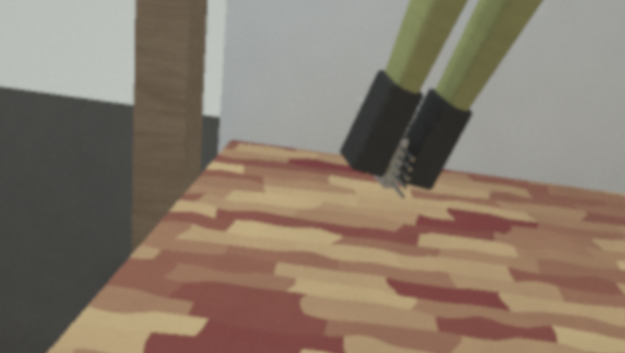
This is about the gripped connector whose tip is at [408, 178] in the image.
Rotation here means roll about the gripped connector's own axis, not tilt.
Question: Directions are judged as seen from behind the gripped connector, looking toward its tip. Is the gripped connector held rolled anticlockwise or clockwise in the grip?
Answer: Clockwise

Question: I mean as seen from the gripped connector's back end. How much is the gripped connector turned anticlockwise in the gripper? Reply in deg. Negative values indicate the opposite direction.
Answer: -15.0
